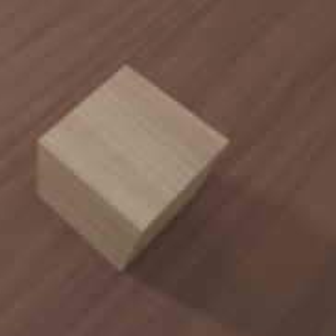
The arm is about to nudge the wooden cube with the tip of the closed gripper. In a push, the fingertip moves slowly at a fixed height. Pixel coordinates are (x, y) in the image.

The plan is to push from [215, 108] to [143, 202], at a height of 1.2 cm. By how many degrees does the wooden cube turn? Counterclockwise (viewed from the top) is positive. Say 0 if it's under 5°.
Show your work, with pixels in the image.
In the image, it goes mostly down.
The center of mass is at [123, 170]. Projected to the push's height, it's at [119, 182].
The push's line passes right of the center of mass.
Pushing down, right of the center of mass, turns it clockwise.
Answer: -27
